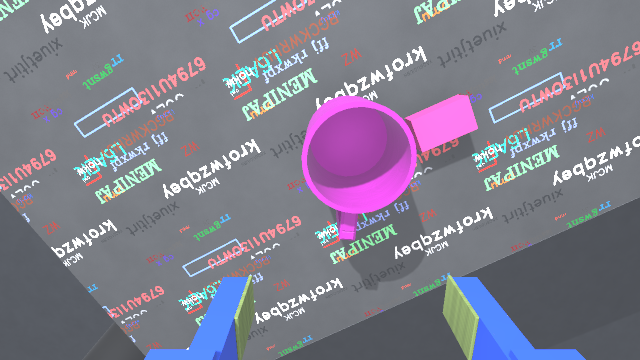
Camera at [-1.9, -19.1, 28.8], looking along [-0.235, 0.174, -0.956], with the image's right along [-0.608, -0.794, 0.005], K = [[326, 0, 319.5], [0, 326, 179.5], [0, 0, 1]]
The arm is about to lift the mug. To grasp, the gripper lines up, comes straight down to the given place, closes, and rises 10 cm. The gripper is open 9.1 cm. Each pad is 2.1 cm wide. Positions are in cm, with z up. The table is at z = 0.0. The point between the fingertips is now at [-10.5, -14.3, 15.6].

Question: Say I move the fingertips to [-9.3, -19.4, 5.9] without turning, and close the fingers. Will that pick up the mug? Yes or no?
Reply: No

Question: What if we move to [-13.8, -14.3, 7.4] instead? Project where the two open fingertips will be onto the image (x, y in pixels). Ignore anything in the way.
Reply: [303, 254] and [426, 254]

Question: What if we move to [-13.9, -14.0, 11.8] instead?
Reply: [296, 295] and [445, 295]

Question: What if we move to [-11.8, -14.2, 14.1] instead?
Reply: [272, 295] and [444, 295]

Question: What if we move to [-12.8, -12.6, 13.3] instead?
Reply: [264, 313] and [424, 313]

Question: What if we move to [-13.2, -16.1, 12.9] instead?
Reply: [317, 280] and [478, 280]

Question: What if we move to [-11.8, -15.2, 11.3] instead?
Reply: [292, 257] and [442, 257]

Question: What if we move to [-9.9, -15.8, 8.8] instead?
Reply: [283, 212] and [421, 212]
